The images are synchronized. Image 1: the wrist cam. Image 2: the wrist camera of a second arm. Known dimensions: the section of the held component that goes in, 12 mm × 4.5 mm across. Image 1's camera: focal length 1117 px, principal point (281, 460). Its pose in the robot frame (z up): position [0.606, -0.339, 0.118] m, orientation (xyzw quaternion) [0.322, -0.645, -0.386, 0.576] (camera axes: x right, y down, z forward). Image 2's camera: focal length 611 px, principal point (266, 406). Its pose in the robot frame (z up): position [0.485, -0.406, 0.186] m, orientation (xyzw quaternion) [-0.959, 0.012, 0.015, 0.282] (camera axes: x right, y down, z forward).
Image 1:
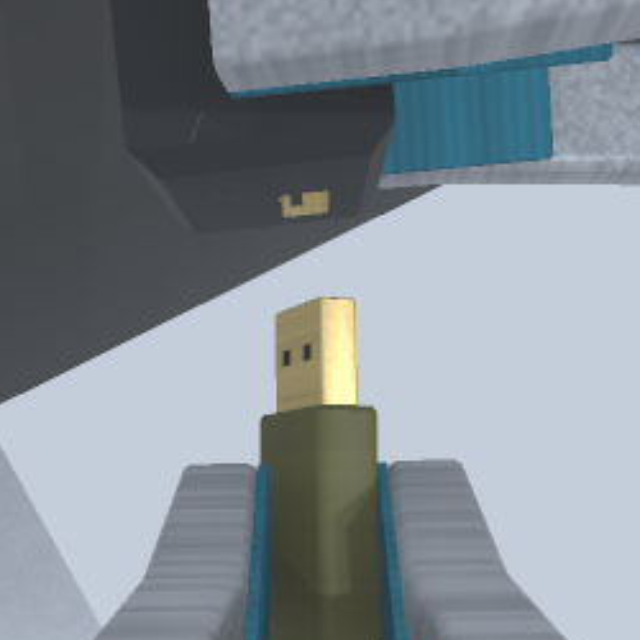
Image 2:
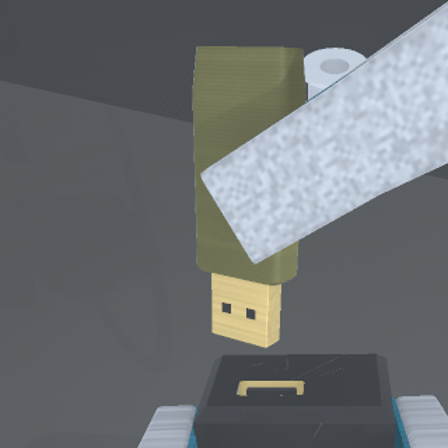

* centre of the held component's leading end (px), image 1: (313, 306)
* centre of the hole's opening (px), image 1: (305, 204)
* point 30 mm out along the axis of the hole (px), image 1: (333, 475)
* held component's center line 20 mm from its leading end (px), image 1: (316, 482)
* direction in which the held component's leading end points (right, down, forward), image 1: [-0.02, -1.00, 0.04]
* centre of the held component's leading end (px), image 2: (245, 337)
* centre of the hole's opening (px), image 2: (270, 387)
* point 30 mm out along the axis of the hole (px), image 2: (260, 232)
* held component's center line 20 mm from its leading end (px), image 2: (246, 225)
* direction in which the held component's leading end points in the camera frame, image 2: [-0.03, 0.88, 0.48]
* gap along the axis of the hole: 11 mm
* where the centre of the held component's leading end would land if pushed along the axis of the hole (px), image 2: (249, 387)
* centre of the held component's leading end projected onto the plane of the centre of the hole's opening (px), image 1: (303, 211)
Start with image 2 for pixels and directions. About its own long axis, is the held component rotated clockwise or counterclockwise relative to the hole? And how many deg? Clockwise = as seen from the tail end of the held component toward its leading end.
26.9° clockwise
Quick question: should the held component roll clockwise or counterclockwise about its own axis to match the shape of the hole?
counterclockwise
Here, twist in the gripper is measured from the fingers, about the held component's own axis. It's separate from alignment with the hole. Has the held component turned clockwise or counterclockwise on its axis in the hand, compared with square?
clockwise
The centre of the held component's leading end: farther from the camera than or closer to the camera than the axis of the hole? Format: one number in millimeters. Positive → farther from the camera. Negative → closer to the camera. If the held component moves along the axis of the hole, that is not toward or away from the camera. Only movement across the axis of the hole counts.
1
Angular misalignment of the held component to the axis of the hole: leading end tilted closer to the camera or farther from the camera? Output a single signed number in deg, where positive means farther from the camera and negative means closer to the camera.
-4.1
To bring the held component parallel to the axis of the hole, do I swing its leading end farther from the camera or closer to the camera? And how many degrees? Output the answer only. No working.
4.1° farther
